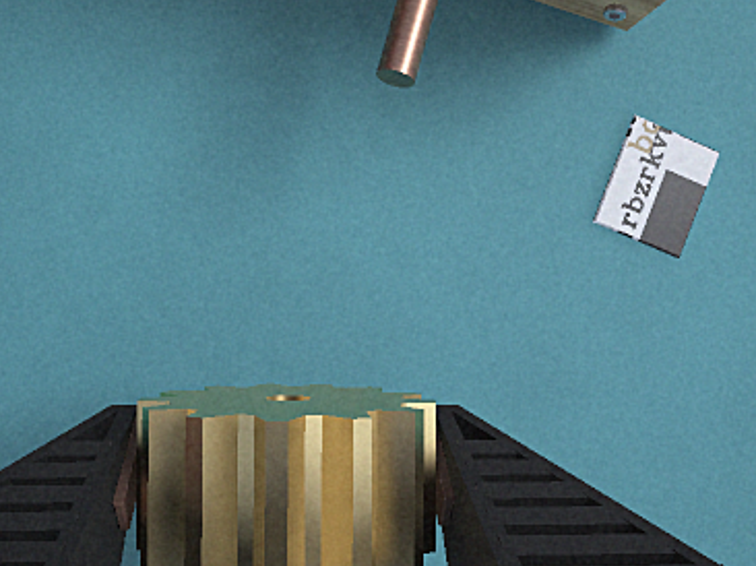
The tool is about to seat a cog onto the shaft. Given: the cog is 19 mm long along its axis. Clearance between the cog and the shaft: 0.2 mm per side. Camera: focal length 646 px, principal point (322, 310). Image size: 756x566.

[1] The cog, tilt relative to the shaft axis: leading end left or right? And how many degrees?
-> Left, 15 deg

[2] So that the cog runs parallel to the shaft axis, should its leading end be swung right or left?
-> Right

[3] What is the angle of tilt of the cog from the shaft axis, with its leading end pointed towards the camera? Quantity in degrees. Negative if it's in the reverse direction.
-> 1

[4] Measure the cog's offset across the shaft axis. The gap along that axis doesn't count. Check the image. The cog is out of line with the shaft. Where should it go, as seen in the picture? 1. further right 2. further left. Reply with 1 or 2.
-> 1

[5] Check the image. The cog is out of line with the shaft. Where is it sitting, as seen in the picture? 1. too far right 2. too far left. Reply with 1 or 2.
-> 2

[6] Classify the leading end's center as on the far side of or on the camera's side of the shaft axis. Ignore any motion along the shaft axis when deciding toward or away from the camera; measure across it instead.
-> Camera's side
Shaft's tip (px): (395, 78)
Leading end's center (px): (288, 398)
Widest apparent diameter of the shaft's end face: 40 px
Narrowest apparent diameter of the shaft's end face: 16 px
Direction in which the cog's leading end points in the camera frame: [0.01, -1.00, 0.01]
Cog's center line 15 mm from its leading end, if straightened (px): (256, 508)
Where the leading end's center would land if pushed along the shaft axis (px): (383, 61)
